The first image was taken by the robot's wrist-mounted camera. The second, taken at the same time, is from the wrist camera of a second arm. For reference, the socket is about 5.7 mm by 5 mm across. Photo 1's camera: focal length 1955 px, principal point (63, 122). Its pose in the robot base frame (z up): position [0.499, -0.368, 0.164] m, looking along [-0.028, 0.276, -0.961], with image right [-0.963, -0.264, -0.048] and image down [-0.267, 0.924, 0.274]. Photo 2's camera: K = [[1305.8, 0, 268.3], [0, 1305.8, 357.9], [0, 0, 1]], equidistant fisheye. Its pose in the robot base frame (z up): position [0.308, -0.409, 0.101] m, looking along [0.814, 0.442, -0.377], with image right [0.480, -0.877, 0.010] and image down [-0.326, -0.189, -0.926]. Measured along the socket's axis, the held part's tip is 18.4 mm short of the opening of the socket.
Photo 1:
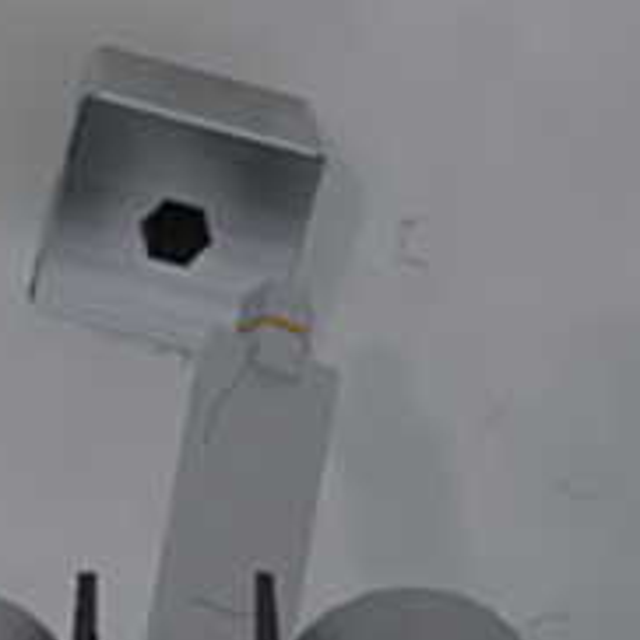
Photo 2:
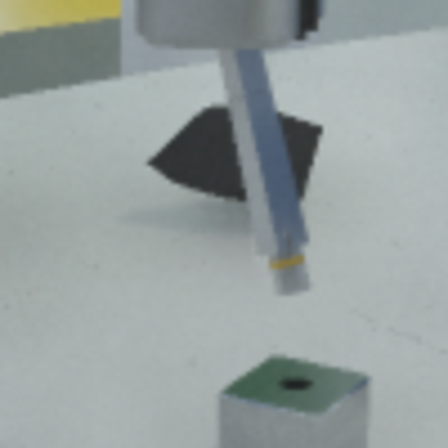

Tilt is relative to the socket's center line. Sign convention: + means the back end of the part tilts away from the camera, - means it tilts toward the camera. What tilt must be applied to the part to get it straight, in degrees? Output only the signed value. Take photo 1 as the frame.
-15

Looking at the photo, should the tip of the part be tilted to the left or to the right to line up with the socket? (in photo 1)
To the left.

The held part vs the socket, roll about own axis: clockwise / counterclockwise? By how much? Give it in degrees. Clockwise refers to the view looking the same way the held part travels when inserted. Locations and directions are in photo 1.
clockwise, 4 degrees

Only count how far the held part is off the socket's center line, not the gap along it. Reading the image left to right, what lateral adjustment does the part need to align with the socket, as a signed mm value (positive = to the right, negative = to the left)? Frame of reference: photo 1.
-7.2 mm

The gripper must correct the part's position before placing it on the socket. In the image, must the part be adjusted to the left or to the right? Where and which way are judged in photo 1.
To the left

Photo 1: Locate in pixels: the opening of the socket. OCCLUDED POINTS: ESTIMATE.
(175, 233)

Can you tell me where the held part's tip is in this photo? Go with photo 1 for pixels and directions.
(279, 306)

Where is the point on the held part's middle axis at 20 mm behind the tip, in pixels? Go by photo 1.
(244, 499)

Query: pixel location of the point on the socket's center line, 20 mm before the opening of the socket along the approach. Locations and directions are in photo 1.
(177, 326)

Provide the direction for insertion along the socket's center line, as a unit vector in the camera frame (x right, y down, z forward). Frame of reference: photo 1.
[0.05, -0.27, 0.96]

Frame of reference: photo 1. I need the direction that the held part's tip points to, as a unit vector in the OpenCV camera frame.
[0.20, -0.52, 0.83]

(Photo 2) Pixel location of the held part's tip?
(294, 292)

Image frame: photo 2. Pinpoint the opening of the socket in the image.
(295, 383)

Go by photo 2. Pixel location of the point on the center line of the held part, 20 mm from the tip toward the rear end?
(265, 165)

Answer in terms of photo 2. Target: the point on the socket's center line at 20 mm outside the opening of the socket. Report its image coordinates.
(297, 268)

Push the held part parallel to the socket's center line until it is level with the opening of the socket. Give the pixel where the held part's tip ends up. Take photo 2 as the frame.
(292, 401)

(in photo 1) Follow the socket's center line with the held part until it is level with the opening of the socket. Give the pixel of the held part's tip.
(266, 222)
